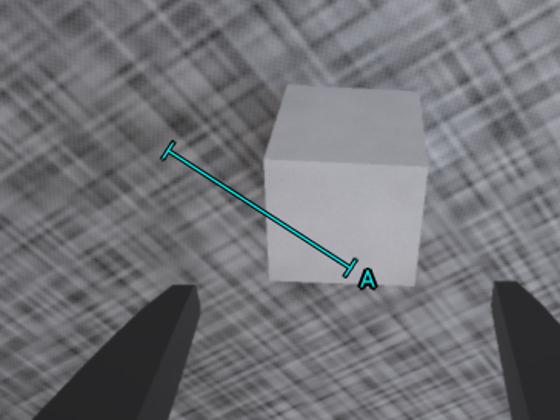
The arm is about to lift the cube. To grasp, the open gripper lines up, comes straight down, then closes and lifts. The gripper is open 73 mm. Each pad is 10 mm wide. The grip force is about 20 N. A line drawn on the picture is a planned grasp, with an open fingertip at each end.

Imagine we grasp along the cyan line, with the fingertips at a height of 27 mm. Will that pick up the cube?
No
